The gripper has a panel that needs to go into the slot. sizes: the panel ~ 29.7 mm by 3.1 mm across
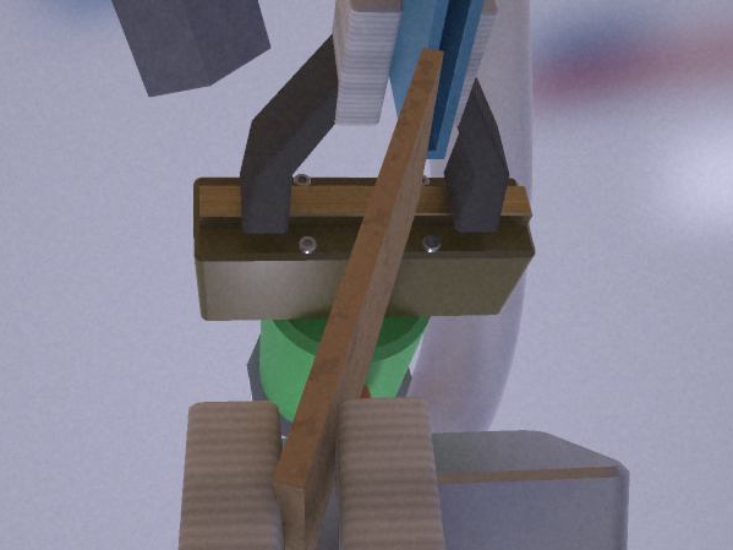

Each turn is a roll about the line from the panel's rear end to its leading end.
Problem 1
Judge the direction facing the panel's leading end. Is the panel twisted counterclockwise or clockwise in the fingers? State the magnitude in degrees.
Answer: Counterclockwise, 0.2 degrees
